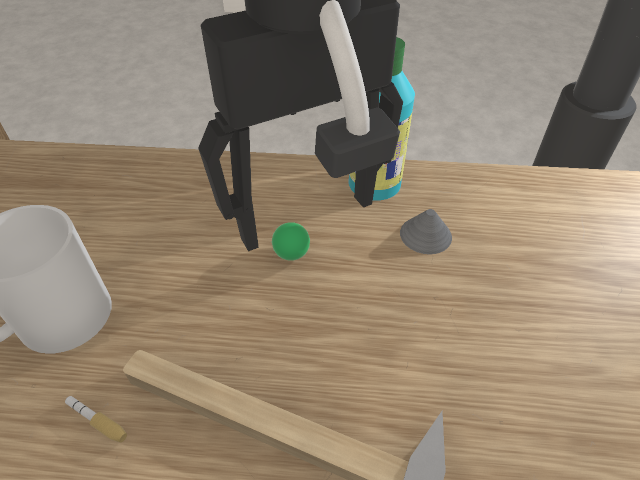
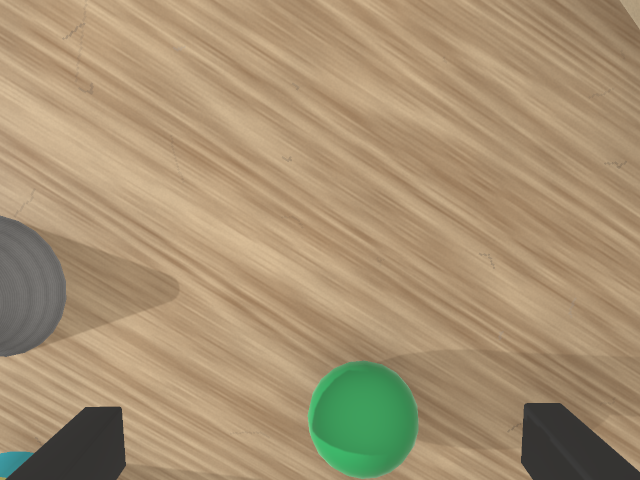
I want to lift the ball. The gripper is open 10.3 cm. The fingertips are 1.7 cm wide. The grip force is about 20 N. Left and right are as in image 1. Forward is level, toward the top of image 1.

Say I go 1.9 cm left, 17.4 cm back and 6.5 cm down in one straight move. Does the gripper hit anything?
Yes.
